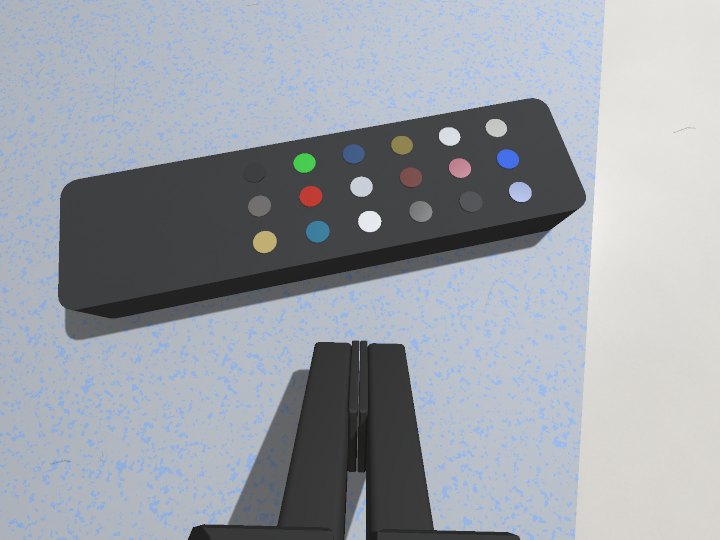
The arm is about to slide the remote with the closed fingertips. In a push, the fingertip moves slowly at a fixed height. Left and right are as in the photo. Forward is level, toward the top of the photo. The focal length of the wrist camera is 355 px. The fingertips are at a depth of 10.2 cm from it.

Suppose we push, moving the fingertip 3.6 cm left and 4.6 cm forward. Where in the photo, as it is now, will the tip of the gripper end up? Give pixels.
(246, 220)

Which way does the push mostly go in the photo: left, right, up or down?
up

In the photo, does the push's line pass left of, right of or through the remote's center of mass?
Left of it

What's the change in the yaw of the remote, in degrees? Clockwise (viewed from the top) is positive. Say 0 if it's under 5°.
20
